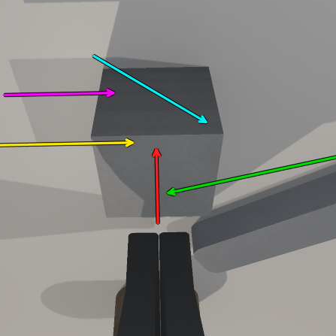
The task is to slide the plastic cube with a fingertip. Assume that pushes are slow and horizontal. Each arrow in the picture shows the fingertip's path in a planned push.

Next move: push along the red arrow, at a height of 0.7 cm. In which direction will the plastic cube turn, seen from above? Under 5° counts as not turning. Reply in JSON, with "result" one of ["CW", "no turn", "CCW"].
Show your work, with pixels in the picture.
The push goes from (157, 223) to (156, 149).
In the picture, it goes mostly up.
The center of mass is at (157, 142). Projected to the push's height, it's at (156, 127).
The push's line passes through the center of mass.
Pushing up, through the center of mass, slides it with almost no turn.
Answer: {"result": "no turn"}
